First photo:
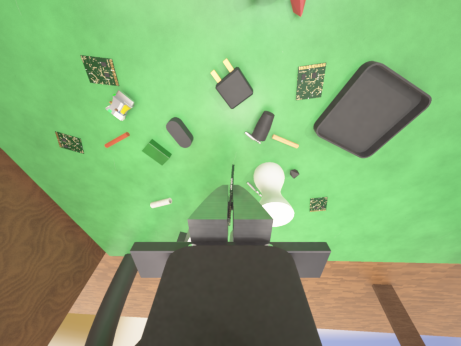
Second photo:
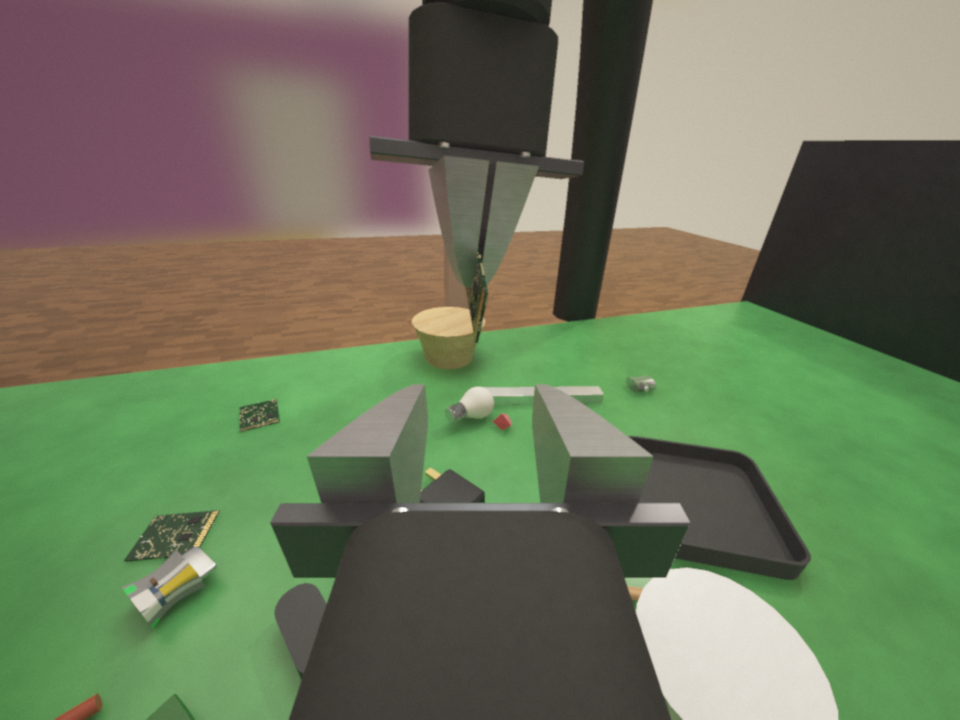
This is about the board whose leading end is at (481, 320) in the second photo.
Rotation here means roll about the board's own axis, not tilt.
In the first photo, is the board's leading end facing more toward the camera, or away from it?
away
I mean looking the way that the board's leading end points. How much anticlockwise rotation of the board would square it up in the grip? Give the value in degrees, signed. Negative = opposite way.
5
